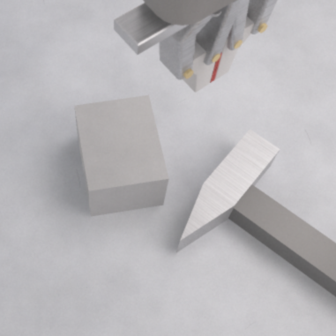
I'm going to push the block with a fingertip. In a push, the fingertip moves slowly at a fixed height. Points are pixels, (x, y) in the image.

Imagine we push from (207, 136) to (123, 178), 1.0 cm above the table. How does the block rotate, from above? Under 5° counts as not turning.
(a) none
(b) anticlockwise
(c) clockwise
c
